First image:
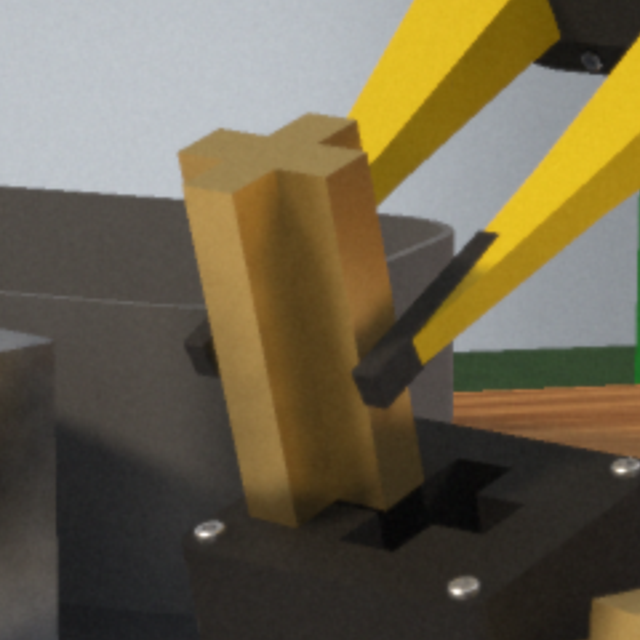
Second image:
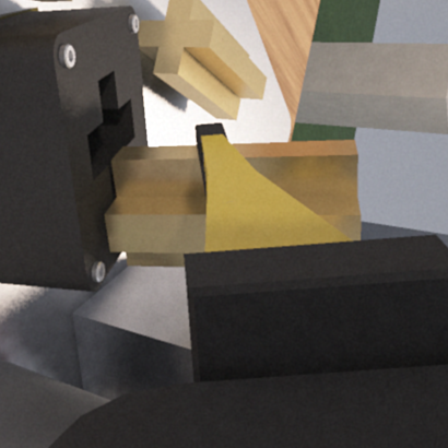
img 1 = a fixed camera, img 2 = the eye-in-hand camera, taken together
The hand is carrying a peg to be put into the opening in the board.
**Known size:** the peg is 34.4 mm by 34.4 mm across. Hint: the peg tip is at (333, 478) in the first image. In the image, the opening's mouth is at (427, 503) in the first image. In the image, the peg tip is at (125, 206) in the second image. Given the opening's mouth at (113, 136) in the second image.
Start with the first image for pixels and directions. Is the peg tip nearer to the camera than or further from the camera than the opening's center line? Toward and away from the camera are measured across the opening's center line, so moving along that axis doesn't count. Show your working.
The first image: leading end at (333, 478), opening at (427, 503)
The second image: leading end at (125, 206), opening at (113, 136)
Let g be the gap along the axis, d the offset away from the first image's camera, and s the offset to the right in the first image
s ≈ -16.2 mm
In the first image it looks 7.5 mm out along the axis: 0.9 g + 0.43 d + 0.01 s = 7.5
In the second image it looks 21.2 mm across the axis (down is positive): 0.88 d - 0.47 s = 21.2
Solving: g = 1.1 mm, d = 15.4 mm
So: further
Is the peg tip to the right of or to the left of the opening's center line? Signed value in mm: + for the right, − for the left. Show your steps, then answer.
Leading end at (333, 478), opening at (427, 503)
Gap along the axis ≈ 1.1 mm
Pushed straight in, it lands at (334, 483)
Its miss has a component of 88.2 px to the left
Scale that way ≈ 5.45 px/mm
Offset = 88.2 / 5.45 = 16.2 mm
So: -16.2
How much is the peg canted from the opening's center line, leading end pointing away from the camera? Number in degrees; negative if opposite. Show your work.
If it were straight, the peg would be seen about 65° from end-on
It's seen about 62° from end-on
Its rear end leans 65 - 62 = 3° nearer to the camera, so its leading end points further from the camera
So: 3
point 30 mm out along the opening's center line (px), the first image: (402, 354)
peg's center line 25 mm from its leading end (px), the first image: (310, 359)
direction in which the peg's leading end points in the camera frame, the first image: [0.10, 0.89, 0.44]
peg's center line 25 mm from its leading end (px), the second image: (206, 206)
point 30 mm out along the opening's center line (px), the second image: (215, 137)
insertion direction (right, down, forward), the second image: [-0.96, -0.03, 0.28]
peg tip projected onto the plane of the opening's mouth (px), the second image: (121, 206)
